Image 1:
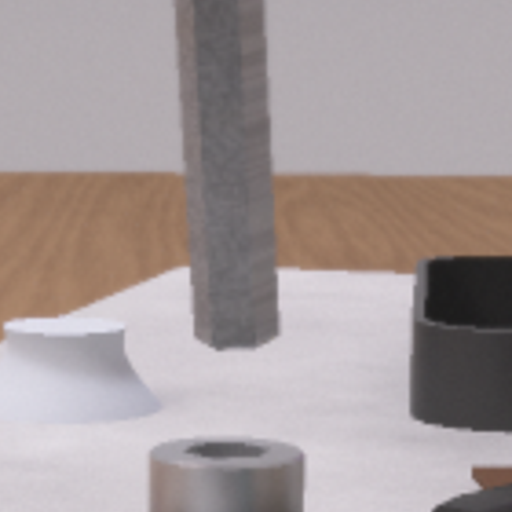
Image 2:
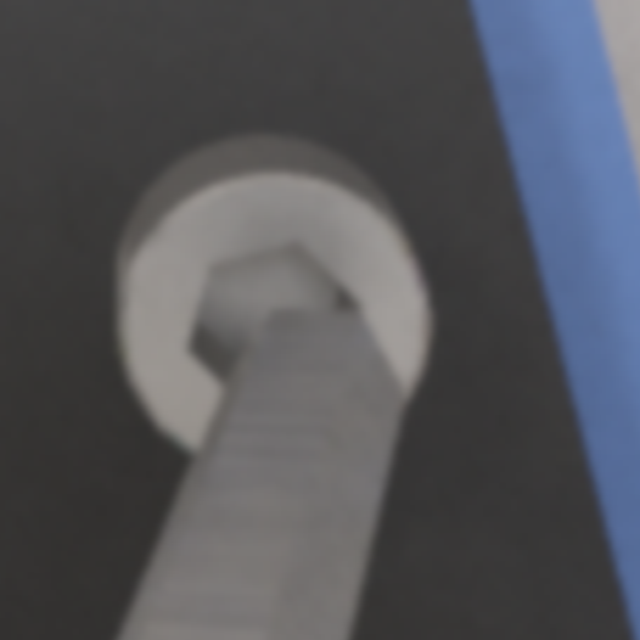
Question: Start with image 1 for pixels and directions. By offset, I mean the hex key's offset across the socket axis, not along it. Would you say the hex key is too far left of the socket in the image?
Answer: No

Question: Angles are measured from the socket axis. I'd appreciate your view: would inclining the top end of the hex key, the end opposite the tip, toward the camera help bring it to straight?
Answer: No

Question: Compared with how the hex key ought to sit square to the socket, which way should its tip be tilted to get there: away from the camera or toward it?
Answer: Toward it

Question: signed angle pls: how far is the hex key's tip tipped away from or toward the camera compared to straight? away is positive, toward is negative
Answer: +8°

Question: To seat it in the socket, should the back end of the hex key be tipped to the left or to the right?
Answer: right

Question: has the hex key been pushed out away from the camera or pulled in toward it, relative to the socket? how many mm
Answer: pushed out away from the camera, 1 mm

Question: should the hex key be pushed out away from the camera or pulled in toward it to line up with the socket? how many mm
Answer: pulled in toward the camera, 1 mm
